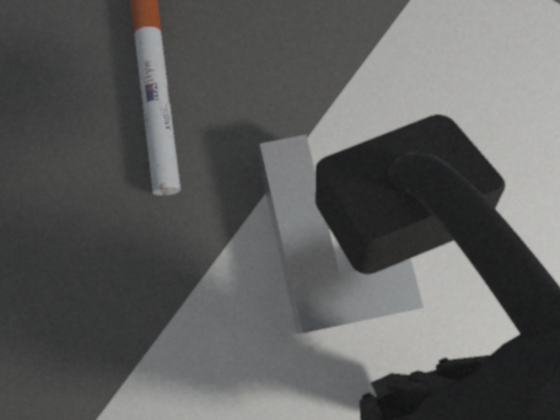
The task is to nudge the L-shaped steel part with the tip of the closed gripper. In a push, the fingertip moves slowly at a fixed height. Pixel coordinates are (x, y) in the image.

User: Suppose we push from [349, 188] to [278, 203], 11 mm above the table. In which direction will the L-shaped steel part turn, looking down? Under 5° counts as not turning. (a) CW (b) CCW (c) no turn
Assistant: b
